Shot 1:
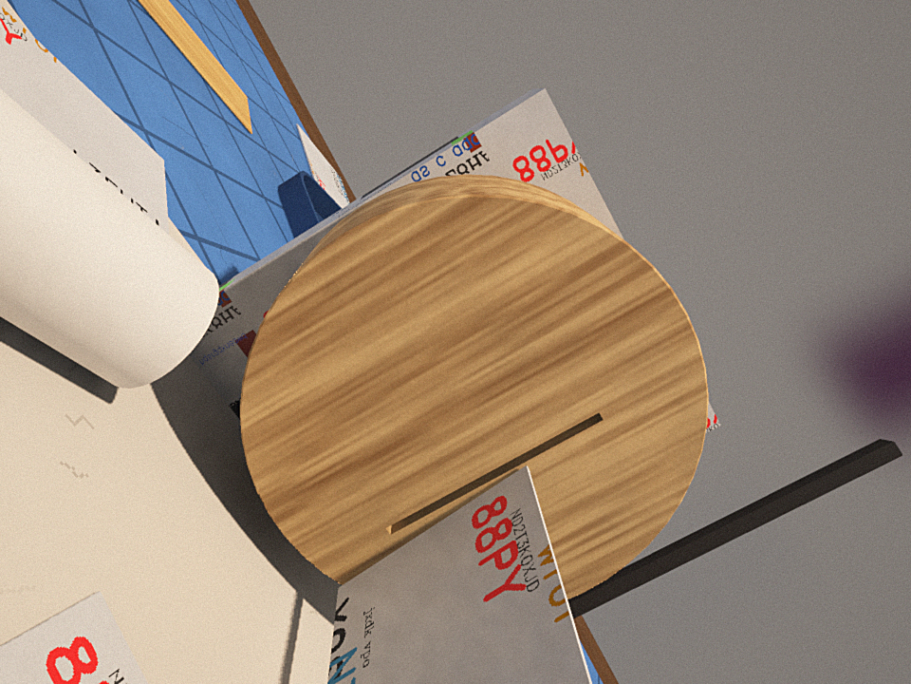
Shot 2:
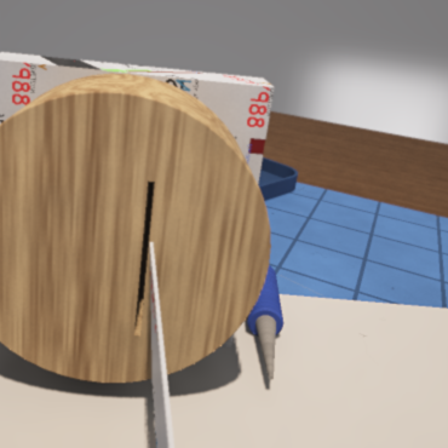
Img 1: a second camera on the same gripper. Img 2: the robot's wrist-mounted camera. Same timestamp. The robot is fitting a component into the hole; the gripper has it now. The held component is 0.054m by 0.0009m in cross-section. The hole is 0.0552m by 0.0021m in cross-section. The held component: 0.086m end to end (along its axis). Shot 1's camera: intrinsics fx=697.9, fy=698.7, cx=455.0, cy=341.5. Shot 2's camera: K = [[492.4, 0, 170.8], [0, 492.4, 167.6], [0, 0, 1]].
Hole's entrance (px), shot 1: (491, 475)
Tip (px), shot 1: (430, 529)
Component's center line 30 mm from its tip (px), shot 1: (436, 631)
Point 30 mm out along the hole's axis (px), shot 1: (505, 559)
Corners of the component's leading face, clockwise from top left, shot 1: (342, 584), (521, 468), (523, 470), (345, 586)
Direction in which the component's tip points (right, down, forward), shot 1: [-0.07, -0.40, 0.91]
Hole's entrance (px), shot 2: (143, 262)
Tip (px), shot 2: (152, 315)
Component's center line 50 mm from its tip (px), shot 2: (162, 445)
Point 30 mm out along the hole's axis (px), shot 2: (138, 320)
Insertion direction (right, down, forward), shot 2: [0.00, -0.32, 0.95]
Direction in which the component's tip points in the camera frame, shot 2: [-0.08, -0.33, 0.94]
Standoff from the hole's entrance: 0.5 mm
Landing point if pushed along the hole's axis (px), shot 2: (152, 314)
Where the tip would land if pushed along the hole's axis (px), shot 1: (430, 528)

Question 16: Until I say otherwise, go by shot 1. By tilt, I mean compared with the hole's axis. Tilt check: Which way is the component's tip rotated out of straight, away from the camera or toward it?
The tip is rotated 4° toward the camera.

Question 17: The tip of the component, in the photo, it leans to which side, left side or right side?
left

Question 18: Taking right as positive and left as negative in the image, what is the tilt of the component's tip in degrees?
-2°

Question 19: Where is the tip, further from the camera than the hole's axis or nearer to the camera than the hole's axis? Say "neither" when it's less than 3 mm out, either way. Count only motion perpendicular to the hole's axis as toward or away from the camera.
Further

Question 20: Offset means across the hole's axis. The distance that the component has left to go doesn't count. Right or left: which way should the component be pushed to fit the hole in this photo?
It should be pushed to the right.

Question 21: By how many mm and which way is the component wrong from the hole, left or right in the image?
14.7 mm left

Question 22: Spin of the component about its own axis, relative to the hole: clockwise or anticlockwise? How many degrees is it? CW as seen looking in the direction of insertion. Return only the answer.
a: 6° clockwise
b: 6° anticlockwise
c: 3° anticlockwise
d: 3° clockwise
b

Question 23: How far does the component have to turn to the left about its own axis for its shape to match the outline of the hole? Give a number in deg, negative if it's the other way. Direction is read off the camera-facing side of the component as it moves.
-6
